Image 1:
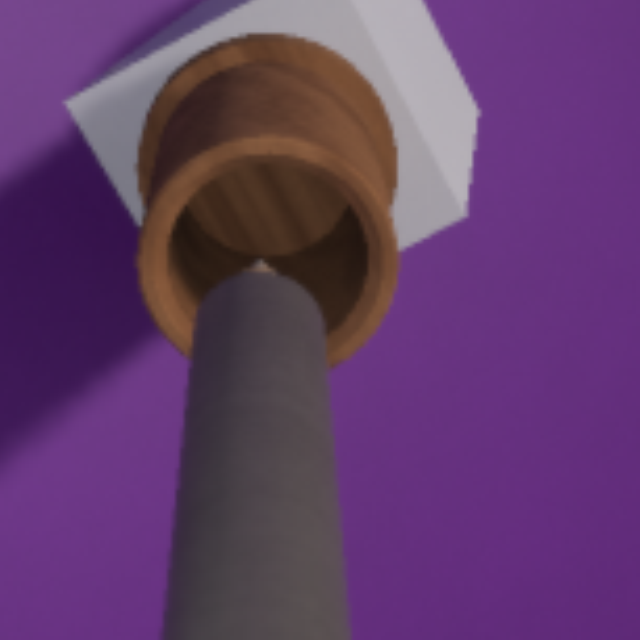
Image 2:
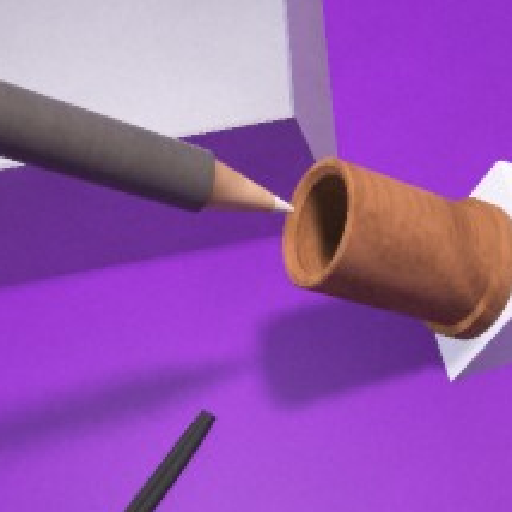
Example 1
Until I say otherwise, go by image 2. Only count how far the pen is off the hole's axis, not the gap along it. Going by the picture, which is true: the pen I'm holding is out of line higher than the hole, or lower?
higher
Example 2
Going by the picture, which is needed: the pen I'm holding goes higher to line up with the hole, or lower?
lower
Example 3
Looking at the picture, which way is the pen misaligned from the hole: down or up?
Up
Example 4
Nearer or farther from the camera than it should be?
farther
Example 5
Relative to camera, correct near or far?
Near
